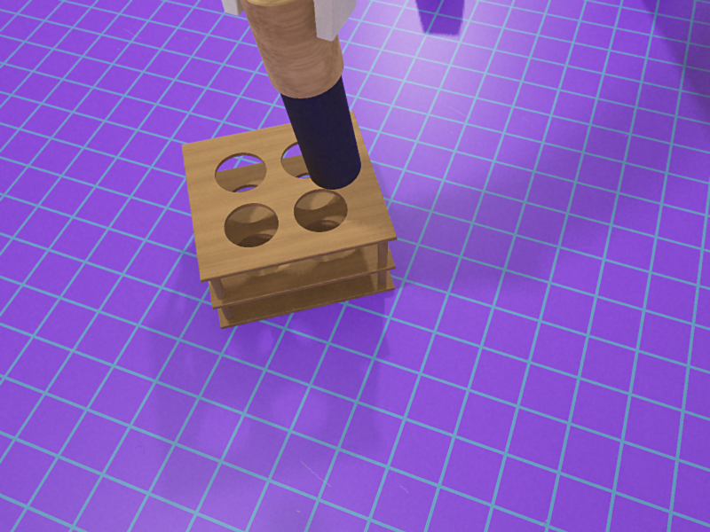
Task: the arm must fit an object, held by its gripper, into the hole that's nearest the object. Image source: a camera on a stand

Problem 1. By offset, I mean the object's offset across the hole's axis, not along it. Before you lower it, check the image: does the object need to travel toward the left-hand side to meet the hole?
Yes
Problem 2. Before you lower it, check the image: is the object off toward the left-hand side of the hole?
No
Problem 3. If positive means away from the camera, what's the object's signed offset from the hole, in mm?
+2 mm
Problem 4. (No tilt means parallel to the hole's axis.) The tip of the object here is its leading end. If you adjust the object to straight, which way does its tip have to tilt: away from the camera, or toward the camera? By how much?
Toward the camera, 6 degrees
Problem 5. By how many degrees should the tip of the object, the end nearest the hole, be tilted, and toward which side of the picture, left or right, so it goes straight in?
7° to the left
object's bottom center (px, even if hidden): (335, 168)
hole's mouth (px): (320, 210)
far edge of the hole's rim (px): (318, 189)
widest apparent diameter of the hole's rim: 54 px
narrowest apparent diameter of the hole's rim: 43 px
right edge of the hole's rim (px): (347, 207)
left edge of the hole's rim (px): (293, 212)
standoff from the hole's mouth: 27 mm
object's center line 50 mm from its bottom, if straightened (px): (328, 86)
